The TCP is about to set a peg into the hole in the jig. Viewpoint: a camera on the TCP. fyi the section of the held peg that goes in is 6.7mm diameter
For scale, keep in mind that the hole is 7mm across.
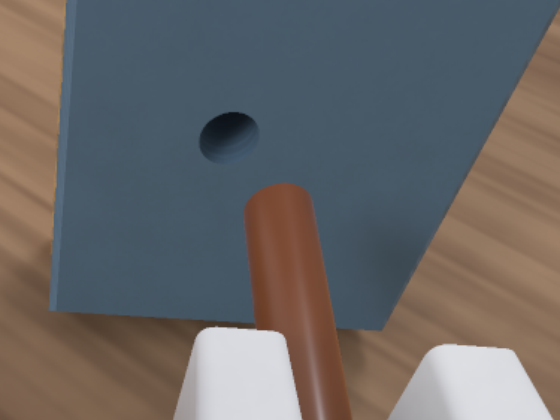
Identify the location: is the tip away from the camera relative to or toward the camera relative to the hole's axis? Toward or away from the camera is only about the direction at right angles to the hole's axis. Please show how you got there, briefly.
Tip at (277, 210), hole at (229, 139)
Gap along the axis ≈ 19.3 mm
Pushed straight in, it lands at (258, 100)
Its miss has a component of 30.2 px toward the camera
Scale that way ≈ 7.53 px/mm
Offset = 30.2 / 7.53 = 4.0 mm
Answer: Toward

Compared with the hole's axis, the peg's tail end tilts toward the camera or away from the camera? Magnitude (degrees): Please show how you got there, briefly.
Tip at (277, 210)
20 mm back along its center line: (300, 368)
If it were straight, that would be at (304, 362)
The difference has a component of 5.0 px away from the camera
At about 7.4 px/mm, that's 5.0 / 7.4 = 0.7 mm
Its tail end leans asin(0.7 / 20) = 2° that way, so its tip points toward the camera
Answer: Away, 2 deg
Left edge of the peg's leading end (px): (243, 218)
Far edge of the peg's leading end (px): (280, 235)
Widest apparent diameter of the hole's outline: 62 px
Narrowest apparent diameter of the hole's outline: 50 px
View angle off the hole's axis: 35 deg
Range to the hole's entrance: 10.5 cm
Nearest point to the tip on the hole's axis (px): (243, 249)
